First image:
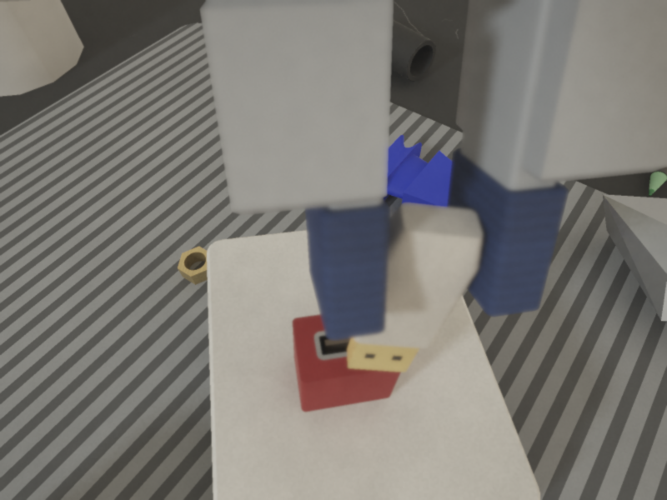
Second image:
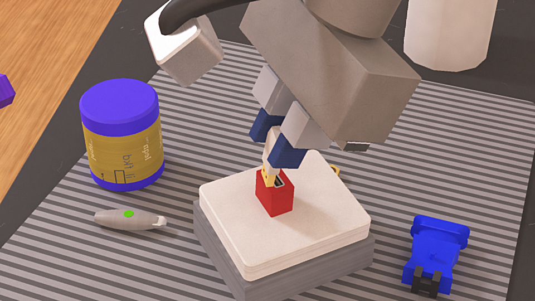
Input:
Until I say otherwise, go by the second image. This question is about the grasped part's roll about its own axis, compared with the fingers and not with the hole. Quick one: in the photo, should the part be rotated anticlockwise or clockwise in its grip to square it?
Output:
It should be rotated anticlockwise in its grip.
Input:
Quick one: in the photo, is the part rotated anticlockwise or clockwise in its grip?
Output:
It's rotated clockwise in its grip.
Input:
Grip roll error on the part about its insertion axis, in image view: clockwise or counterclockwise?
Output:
clockwise
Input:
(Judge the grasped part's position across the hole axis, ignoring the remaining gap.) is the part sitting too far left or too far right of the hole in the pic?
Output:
too far left
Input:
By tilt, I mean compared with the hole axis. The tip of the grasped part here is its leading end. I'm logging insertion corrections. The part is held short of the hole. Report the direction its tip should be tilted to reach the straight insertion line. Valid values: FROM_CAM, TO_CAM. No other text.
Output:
TO_CAM
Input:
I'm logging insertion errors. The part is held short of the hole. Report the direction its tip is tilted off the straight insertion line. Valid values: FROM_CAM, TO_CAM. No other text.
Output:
FROM_CAM
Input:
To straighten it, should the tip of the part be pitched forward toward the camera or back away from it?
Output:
The tip should be pitched forward toward the camera.
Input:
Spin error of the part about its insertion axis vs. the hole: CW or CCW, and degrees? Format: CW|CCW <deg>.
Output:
CW 10.9
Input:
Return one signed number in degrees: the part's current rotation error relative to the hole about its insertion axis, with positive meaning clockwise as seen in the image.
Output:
10.9
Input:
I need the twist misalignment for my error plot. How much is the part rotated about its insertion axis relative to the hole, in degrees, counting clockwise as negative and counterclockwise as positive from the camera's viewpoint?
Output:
-10.9°
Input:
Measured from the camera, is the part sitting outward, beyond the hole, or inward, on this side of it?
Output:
Inward
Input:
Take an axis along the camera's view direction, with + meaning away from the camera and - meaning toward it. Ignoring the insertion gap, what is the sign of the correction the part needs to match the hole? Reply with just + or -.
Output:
+
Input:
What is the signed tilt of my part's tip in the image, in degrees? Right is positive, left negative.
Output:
-6.8°
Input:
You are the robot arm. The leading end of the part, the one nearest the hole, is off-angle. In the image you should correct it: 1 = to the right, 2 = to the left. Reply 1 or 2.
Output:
1
